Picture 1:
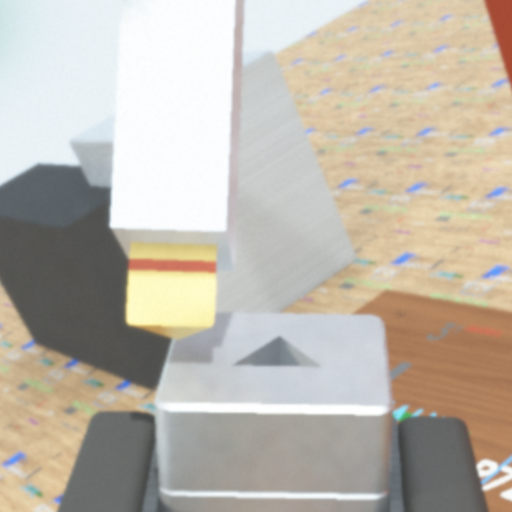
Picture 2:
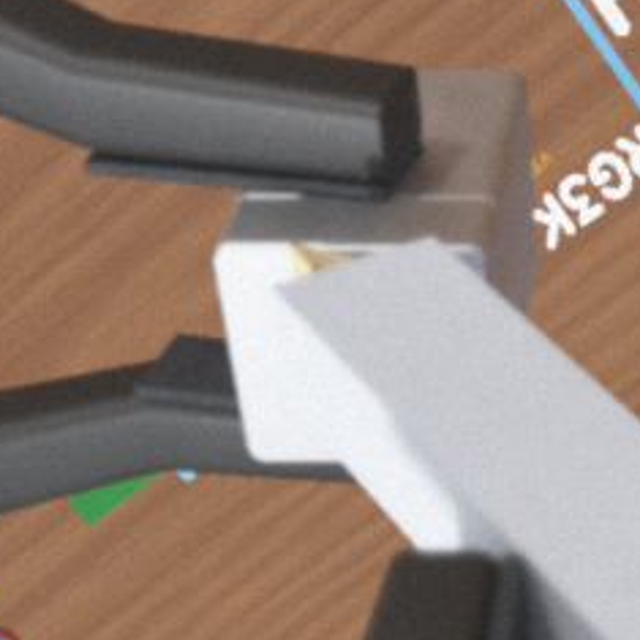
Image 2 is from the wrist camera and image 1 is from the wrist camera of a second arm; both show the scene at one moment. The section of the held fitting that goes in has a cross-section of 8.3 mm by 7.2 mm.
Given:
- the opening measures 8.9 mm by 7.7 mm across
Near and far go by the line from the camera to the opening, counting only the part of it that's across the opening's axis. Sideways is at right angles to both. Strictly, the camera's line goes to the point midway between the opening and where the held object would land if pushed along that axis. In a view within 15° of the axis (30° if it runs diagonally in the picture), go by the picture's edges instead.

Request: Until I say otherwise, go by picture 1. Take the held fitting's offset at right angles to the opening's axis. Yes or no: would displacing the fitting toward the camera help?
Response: No

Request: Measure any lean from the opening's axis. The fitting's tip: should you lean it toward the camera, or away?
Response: away

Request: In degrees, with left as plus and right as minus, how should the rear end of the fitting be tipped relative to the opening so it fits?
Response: +3.5°

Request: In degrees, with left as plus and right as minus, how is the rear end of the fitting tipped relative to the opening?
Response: -3.5°

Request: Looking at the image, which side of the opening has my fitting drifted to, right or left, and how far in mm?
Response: Left, 10.3 mm
